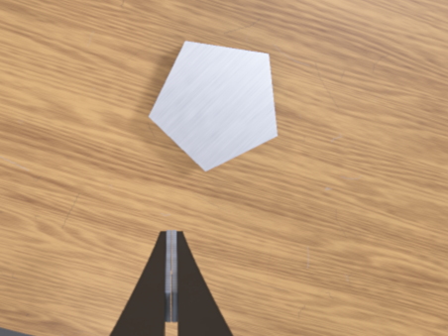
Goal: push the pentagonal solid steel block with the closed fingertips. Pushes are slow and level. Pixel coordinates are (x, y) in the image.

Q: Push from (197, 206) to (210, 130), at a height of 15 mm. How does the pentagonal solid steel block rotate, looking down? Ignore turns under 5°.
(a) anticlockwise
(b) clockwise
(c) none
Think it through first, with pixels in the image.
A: In the image, it goes mostly up.
The center of mass is at (215, 103).
The push's line passes through the center of mass.
Pushing up, through the center of mass, slides it with almost no turn.
Answer: c
